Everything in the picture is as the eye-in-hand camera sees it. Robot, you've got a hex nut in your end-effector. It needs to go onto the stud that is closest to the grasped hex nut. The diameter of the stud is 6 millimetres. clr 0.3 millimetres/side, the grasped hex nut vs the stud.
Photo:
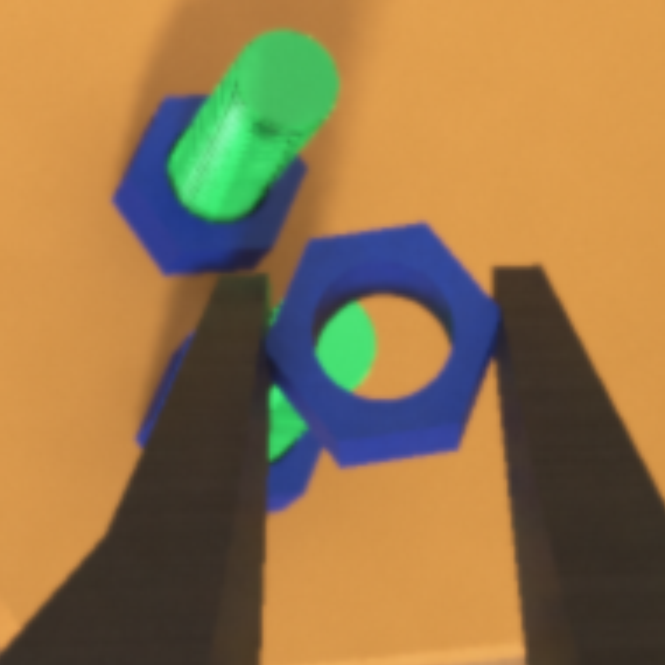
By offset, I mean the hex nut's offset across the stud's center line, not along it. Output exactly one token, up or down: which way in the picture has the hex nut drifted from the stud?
down
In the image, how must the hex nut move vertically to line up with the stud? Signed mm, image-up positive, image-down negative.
+4 mm
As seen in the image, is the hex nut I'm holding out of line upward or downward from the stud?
downward
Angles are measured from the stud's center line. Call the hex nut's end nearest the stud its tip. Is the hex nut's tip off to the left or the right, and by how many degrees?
The right, 18°
